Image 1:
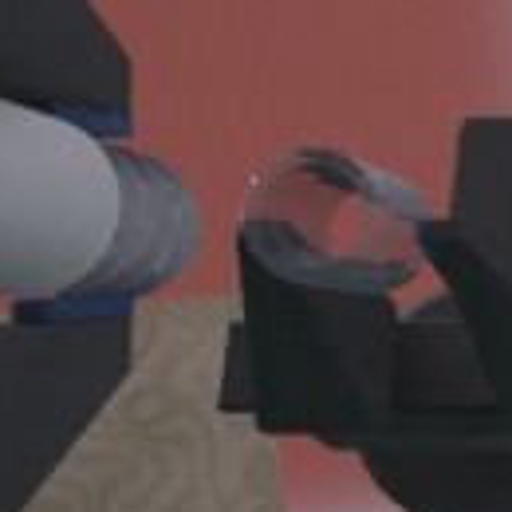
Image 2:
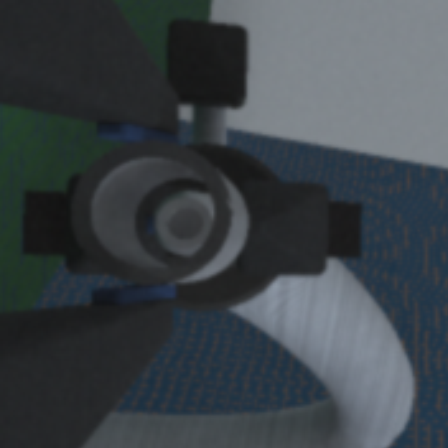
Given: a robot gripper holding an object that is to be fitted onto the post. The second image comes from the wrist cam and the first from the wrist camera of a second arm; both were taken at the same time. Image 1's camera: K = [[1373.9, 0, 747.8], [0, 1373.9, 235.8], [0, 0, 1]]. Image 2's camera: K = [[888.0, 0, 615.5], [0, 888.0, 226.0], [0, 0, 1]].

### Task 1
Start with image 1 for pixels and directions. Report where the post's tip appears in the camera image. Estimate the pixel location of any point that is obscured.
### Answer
(147, 230)

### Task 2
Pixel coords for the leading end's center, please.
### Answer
(310, 215)

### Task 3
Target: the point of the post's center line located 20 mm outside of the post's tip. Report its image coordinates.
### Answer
(214, 244)

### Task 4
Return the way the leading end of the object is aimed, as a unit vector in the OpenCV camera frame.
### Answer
[-0.04, -0.08, -1.00]

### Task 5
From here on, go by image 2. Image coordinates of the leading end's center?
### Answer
(184, 222)

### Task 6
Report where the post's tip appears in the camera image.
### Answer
(185, 223)

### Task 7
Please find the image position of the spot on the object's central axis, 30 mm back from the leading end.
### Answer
(157, 213)

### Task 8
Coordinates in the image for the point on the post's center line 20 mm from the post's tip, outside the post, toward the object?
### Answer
(172, 222)

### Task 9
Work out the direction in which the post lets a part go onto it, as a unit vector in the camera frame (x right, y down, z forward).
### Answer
[-0.31, 0.01, 0.95]

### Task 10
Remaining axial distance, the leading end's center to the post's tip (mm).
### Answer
59.6 mm

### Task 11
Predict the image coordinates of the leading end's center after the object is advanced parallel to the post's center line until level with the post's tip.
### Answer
(219, 225)

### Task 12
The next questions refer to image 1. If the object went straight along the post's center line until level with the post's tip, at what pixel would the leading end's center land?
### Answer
(146, 163)

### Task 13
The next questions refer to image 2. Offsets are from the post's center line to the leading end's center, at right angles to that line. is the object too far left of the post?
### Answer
no

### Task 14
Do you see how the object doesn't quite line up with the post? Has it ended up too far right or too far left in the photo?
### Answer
It's ended up too far right.

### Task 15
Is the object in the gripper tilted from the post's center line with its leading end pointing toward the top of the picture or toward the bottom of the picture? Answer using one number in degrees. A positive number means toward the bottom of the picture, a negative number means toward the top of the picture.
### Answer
2

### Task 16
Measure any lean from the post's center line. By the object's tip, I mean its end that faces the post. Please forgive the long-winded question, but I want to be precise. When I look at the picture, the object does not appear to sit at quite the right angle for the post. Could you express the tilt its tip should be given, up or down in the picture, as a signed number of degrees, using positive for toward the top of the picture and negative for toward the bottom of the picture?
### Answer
+2°

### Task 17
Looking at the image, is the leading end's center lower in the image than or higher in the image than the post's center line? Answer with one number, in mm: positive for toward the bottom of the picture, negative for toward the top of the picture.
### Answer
0.5

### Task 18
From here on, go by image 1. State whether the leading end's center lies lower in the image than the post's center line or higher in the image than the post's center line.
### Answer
higher
